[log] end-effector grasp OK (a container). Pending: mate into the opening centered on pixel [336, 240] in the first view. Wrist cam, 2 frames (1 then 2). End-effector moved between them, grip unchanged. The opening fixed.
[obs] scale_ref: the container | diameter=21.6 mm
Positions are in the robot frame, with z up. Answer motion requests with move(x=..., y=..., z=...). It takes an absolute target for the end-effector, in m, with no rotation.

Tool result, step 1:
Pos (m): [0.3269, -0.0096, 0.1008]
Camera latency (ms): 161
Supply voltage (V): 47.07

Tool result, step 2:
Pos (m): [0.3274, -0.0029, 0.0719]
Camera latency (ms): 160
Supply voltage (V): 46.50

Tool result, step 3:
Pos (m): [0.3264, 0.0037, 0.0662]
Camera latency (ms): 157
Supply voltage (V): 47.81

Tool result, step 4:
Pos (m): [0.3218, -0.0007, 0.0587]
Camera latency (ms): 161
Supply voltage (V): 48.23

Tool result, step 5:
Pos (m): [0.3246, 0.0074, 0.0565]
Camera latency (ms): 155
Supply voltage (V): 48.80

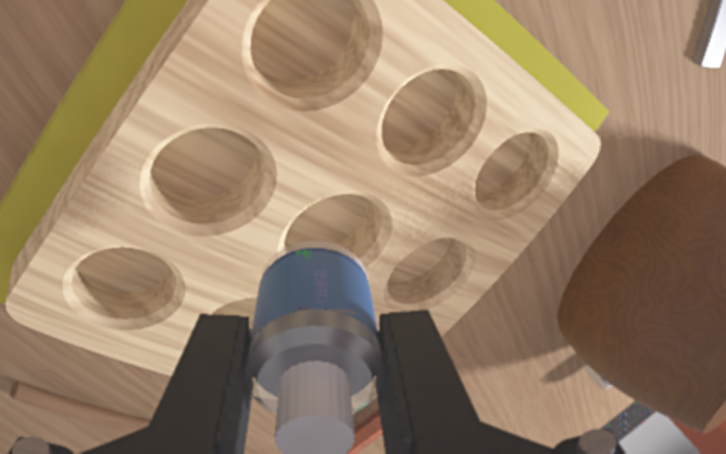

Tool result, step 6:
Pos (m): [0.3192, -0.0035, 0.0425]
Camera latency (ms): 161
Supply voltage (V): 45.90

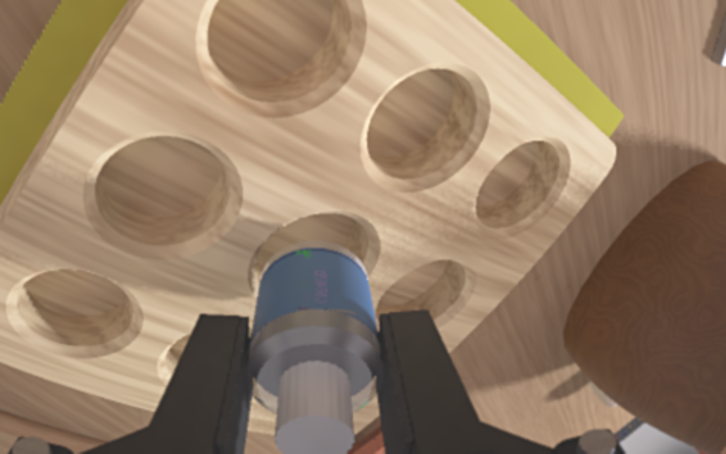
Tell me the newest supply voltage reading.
45.90 V

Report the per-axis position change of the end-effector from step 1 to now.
[-0.0077, 0.0061, -0.0583]

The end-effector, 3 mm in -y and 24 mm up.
move(x=0.3192, y=-0.0065, z=0.0665)
